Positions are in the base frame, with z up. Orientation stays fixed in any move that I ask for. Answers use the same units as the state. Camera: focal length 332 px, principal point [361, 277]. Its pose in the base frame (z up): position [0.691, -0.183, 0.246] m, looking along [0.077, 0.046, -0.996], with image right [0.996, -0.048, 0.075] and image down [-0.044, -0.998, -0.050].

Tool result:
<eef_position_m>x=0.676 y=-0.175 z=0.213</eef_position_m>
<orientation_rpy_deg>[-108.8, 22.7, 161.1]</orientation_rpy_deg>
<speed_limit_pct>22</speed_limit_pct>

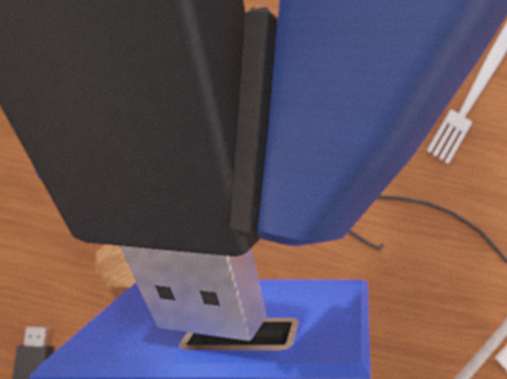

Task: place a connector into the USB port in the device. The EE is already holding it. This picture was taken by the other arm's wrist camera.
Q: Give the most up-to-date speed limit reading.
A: 22%
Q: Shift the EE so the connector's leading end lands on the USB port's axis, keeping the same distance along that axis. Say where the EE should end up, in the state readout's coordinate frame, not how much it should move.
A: x=0.679 y=-0.174 z=0.212
